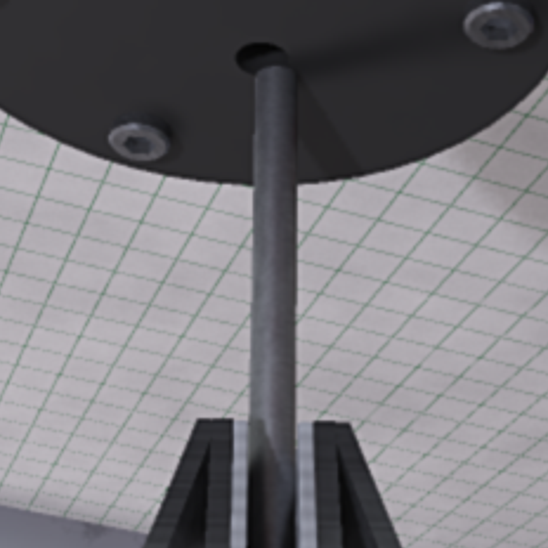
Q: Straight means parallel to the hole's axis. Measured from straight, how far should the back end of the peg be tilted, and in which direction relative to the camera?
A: 7.5°, toward the camera

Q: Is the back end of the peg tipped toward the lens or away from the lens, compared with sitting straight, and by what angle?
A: Away from the lens, 7.5°

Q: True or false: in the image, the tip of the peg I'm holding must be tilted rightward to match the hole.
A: True

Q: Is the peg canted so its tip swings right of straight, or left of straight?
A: Left

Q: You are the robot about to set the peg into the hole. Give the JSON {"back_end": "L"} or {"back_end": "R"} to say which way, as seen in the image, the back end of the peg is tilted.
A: {"back_end": "R"}

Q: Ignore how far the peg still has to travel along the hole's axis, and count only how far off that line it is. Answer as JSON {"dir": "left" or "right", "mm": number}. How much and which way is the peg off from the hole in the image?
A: {"dir": "right", "mm": 2}

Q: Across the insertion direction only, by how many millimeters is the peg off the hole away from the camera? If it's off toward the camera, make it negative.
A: +2 mm

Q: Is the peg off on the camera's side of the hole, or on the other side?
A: the other side

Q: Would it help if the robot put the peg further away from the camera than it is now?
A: No
